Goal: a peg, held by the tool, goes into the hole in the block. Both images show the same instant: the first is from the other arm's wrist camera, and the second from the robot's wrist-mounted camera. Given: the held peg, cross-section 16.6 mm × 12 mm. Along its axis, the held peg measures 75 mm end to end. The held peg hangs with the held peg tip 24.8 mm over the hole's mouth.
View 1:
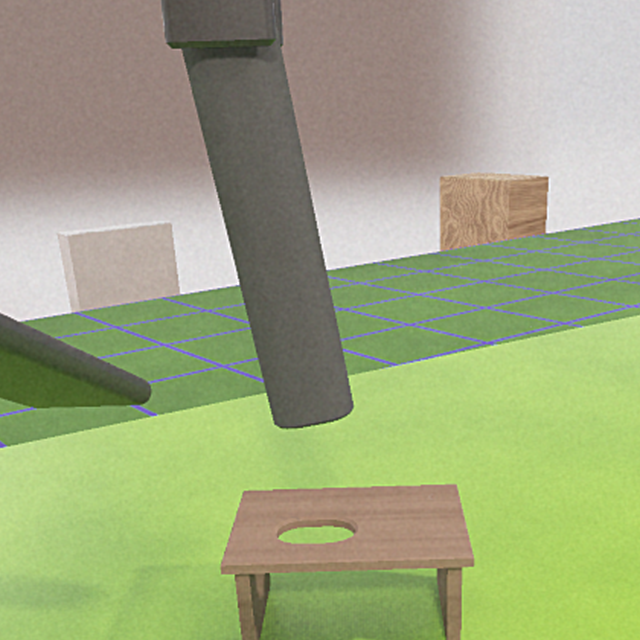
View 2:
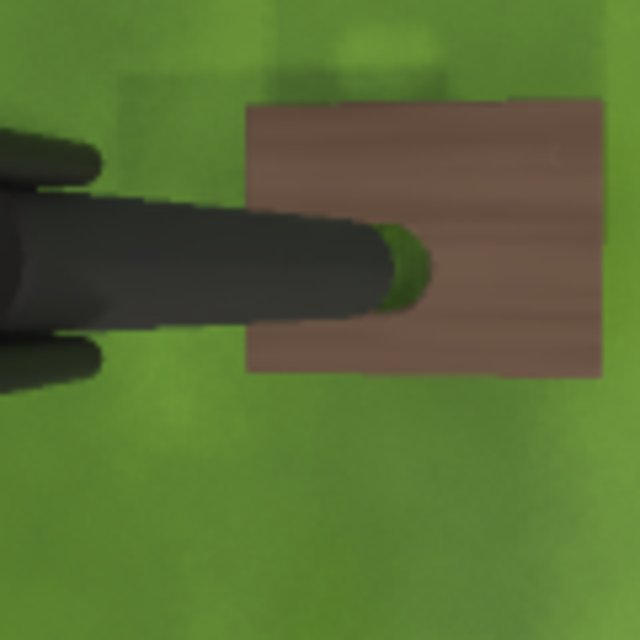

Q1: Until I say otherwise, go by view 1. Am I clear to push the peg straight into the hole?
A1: No. Tilt the peg's tail end 9° right, pivoting on its tip. Move the peg 1.2 mm left. Then guide it straight in.
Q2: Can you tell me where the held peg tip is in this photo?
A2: (314, 417)
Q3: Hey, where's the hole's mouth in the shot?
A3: (315, 529)
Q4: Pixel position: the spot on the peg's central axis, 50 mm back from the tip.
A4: (254, 149)
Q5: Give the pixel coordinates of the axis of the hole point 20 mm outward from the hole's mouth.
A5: (309, 440)
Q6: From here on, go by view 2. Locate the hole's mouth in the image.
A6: (369, 267)
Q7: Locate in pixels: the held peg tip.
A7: (333, 269)
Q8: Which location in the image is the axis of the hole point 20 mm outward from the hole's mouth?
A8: (333, 267)
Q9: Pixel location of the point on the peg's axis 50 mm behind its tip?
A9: (115, 264)
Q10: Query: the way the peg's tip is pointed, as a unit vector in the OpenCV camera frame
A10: [0.32, 0.01, 0.95]
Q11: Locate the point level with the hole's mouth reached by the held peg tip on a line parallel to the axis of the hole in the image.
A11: (378, 268)
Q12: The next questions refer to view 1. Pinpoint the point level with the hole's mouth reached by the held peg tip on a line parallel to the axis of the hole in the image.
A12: (321, 529)
